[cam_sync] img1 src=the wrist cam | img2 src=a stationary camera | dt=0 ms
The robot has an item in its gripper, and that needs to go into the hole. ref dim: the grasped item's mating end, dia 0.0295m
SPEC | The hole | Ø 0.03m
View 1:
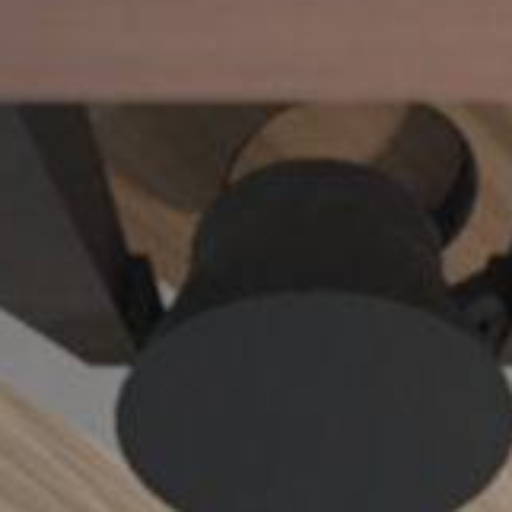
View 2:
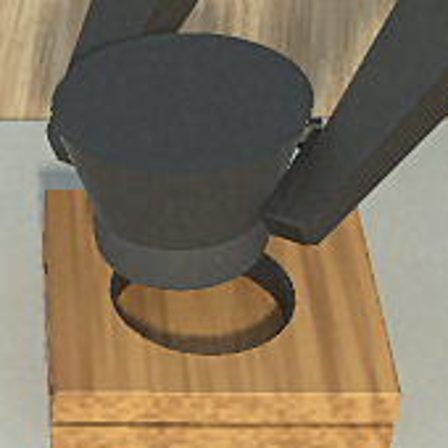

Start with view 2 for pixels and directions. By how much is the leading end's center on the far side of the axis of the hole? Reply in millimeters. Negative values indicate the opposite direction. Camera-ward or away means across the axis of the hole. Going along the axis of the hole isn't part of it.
2.5

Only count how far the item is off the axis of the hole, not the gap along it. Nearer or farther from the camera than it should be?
farther

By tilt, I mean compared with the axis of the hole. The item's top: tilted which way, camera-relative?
Away from the camera.

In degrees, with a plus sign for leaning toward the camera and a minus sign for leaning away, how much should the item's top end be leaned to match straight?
+2.6°

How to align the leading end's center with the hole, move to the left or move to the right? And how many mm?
Right, 4.6 mm

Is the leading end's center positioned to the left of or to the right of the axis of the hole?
Left

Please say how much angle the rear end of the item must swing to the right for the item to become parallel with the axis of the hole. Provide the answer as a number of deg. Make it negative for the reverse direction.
5.5

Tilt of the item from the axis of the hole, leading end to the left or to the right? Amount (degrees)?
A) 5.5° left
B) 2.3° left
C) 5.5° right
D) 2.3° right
C
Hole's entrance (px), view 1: (350, 198)
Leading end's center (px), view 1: (316, 251)
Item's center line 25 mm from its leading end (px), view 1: (316, 413)
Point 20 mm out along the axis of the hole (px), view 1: (372, 314)
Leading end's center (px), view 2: (181, 240)
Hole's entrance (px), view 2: (202, 292)
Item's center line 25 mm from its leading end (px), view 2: (181, 115)
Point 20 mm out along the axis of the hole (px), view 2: (214, 201)
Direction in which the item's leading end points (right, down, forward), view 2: [0.11, 0.74, 0.66]
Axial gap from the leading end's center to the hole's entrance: 9.0 mm
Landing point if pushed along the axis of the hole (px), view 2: (177, 279)
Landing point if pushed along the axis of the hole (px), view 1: (308, 201)
